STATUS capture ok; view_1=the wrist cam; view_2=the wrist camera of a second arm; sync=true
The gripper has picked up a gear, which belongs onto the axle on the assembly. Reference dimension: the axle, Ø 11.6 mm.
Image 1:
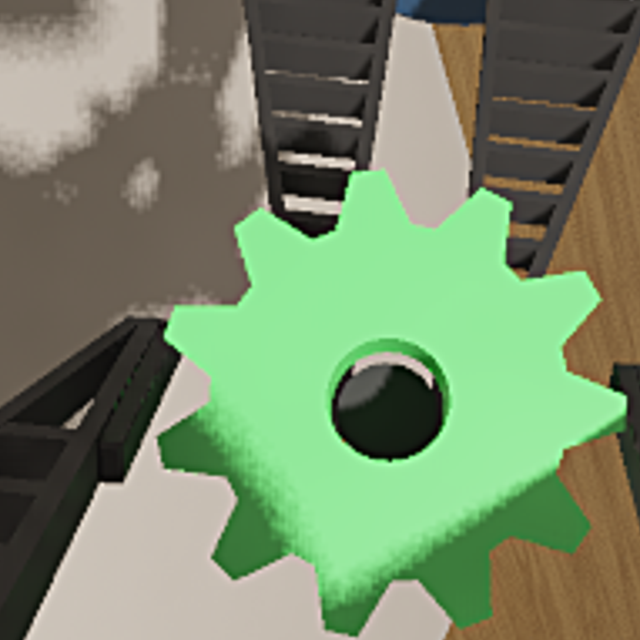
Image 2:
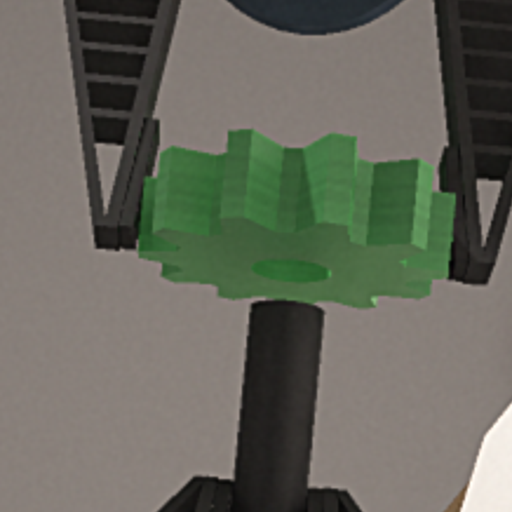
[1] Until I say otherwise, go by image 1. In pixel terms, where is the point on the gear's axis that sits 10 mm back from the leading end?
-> (388, 400)
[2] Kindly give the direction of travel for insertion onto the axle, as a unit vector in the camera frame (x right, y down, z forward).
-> [0.04, 0.11, 0.99]
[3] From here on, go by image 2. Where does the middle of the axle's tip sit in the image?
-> (287, 309)
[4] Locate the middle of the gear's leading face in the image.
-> (291, 271)
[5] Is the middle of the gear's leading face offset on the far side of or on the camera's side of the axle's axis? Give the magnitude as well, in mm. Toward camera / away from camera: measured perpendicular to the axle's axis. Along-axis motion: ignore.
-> 0.0 mm
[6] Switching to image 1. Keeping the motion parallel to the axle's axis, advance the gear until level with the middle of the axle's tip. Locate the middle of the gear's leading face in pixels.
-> (387, 412)
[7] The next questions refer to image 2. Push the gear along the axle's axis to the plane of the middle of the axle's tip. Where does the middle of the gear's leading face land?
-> (287, 309)
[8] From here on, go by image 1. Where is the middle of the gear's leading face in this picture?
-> (387, 408)
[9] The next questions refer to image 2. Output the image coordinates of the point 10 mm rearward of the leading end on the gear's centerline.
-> (297, 207)
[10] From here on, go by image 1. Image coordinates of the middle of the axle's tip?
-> (387, 412)
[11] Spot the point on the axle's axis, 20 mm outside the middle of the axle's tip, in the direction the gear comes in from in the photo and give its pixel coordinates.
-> (388, 397)
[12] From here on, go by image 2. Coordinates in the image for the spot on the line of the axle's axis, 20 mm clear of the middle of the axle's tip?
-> (299, 180)
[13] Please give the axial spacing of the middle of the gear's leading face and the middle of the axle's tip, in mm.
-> 5.9
